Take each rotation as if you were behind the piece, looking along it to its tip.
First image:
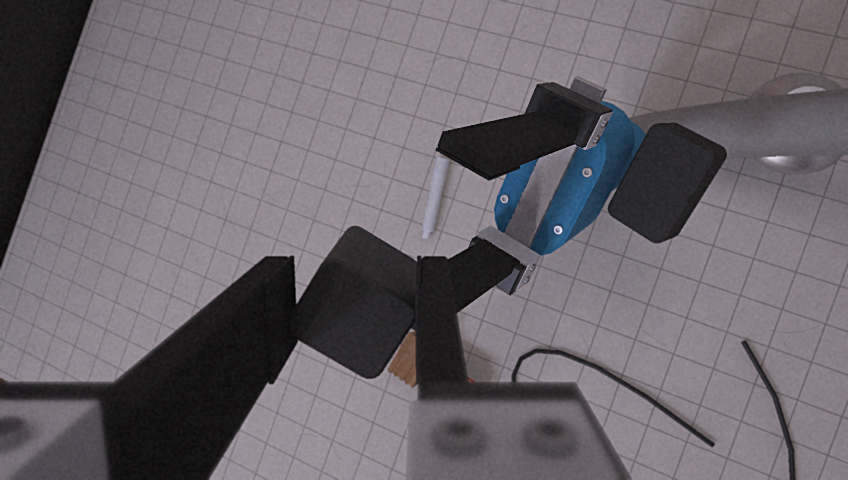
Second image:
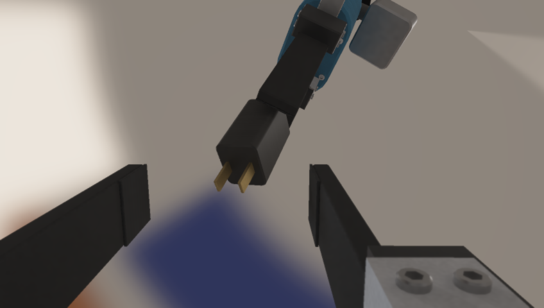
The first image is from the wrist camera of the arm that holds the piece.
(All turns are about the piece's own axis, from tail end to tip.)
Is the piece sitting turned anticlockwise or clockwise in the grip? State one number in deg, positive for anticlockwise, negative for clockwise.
-32
